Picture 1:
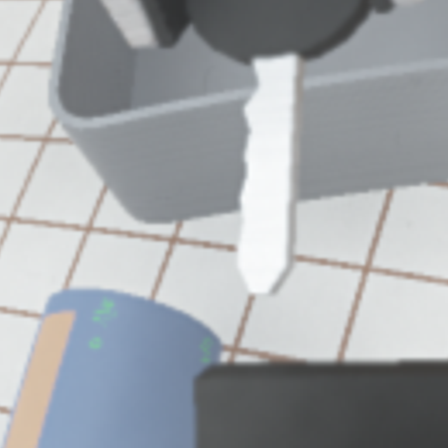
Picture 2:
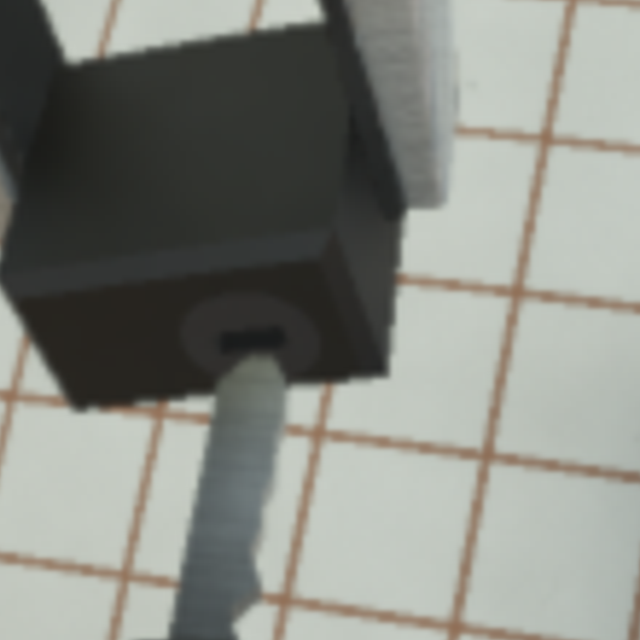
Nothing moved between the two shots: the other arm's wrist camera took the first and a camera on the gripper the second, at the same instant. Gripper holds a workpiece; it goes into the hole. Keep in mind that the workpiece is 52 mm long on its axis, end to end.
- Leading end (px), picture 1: (264, 293)
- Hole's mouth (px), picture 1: (304, 360)
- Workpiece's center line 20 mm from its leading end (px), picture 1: (272, 119)
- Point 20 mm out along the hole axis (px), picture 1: (304, 190)
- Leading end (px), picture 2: (262, 366)
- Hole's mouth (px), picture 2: (250, 339)
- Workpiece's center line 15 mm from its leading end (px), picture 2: (234, 517)
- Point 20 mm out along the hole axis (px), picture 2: (220, 528)
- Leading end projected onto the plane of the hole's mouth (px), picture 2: (272, 297)
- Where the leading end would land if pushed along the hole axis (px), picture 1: (264, 361)

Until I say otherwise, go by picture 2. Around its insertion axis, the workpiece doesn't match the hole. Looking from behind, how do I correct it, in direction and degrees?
Counter-clockwise by 15°

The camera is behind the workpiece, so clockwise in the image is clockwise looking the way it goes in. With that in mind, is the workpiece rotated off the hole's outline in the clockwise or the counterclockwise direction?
It's rotated off in the clockwise direction.

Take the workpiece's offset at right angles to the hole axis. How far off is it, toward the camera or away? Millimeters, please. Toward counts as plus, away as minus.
+5.9 mm

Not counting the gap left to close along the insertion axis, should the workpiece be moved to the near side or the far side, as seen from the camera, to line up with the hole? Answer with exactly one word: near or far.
far

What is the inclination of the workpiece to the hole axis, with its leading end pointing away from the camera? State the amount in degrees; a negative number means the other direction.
-1

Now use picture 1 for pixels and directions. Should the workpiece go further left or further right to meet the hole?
right

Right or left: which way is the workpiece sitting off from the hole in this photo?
left
